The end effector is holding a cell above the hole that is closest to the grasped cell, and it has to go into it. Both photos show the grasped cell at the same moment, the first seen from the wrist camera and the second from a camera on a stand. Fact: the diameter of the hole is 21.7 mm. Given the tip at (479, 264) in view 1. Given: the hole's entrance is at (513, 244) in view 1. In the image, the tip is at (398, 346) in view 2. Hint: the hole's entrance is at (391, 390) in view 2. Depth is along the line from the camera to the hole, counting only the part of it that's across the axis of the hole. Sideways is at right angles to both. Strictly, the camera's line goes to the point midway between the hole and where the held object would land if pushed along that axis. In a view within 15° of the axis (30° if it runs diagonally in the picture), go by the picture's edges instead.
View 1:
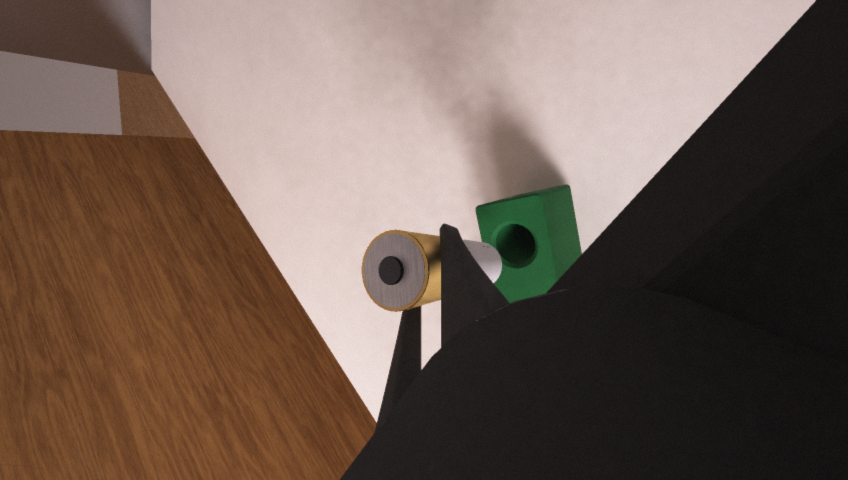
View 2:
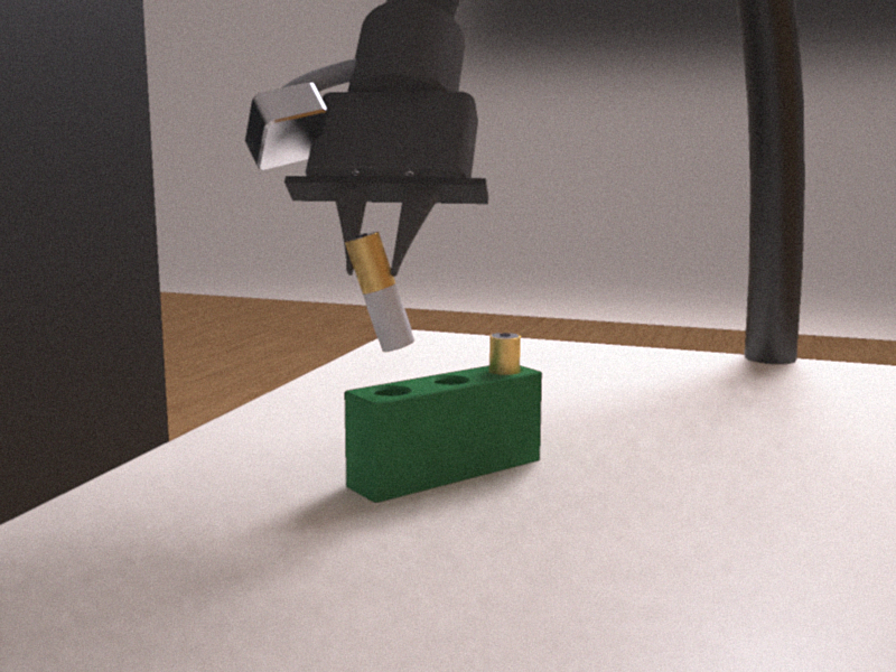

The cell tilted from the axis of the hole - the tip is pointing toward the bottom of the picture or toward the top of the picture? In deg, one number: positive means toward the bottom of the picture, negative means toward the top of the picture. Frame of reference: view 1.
8
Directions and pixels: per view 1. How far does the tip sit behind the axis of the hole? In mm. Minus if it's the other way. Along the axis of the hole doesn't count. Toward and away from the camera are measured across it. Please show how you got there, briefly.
View 1: tip at (479, 264), hole at (513, 244)
View 2: tip at (398, 346), hole at (391, 390)
Let g be the gap along the axis, d the offset away from view 1's camera, and s the offset downward in view 1
s ≈ -0.4 mm
In view 1 it looks 17.7 mm out along the axis: 0.43 g + 0.9 d = 17.7
In view 2 it looks 26.6 mm out along the axis: 0.97 g - 0.14 d + 0.22 s = 26.6
Solving: g = 28.4 mm, d = 6.1 mm
Answer: 6.1
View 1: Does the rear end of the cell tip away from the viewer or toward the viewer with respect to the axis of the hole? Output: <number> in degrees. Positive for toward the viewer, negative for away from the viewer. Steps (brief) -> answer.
Tip at (479, 264)
50 mm back along its center line: (429, 267)
If it were straight, that would be at (410, 306)
The difference has a component of 30.3 px toward the viewer
At about 2.22 px/mm, that's 30.3 / 2.22 = 13.6 mm
Its rear end leans asin(13.6 / 50) = 16° that way, so its tip points away from the viewer
Answer: 16
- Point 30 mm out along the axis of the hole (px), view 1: (488, 260)
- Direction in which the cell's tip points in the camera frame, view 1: [0.46, 0.05, 0.88]
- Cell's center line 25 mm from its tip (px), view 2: (385, 307)
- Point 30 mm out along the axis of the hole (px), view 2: (390, 343)
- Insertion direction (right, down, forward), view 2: [0.00, 0.98, 0.21]
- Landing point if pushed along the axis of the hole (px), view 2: (399, 392)
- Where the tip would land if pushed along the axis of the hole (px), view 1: (504, 249)
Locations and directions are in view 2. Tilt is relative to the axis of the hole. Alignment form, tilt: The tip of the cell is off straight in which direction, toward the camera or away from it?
The tip is off straight by 2° toward the camera.
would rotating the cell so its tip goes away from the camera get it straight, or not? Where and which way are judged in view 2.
yes
